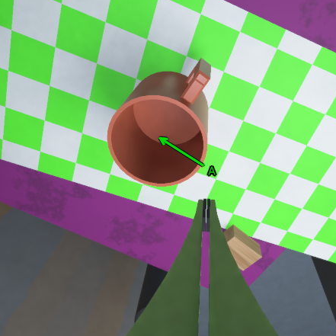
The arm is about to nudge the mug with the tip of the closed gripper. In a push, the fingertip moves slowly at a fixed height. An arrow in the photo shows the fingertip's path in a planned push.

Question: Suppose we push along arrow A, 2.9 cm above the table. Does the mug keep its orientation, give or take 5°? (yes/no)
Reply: no
